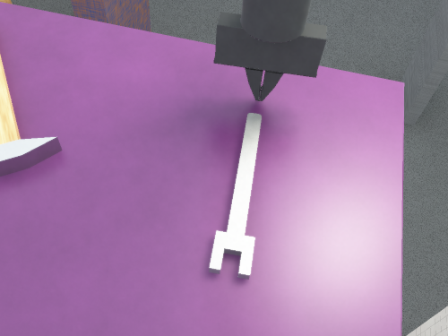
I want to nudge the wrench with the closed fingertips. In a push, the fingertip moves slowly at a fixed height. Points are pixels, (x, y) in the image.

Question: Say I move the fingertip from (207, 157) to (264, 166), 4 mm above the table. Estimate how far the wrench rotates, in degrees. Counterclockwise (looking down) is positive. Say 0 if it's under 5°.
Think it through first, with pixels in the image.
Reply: In the image, it goes mostly right.
The center of mass is at (242, 191).
The push's line passes above the center of mass.
Pushing right, above the center of mass, turns it clockwise.
Answer: -19
